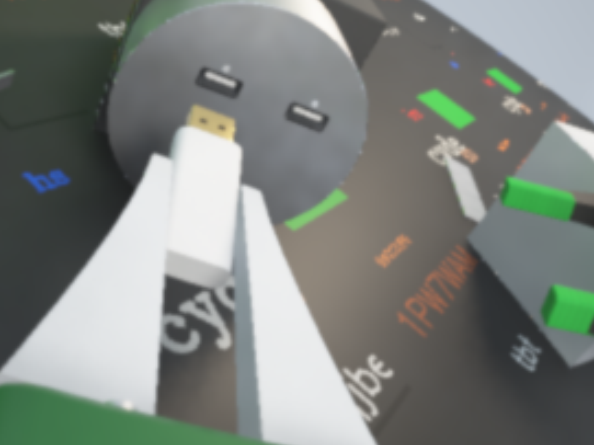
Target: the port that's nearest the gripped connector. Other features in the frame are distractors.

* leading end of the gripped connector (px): [211, 117]
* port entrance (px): [219, 83]
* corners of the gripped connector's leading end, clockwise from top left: [193, 103], [234, 119], [228, 131], [187, 116]
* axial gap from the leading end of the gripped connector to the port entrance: 27.4 mm
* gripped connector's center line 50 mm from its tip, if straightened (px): [210, 231]
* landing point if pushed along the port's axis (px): [211, 75]
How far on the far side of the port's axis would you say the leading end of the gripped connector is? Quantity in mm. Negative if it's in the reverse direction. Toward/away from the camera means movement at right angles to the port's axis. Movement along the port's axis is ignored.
-2.4
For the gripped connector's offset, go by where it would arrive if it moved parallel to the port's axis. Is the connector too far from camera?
No
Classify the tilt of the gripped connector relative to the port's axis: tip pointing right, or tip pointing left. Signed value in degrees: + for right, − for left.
5
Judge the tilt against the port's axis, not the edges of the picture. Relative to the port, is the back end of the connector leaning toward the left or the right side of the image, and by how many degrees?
Toward the left side, 5 degrees
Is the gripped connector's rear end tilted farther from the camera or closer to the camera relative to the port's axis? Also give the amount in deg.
farther, 8°
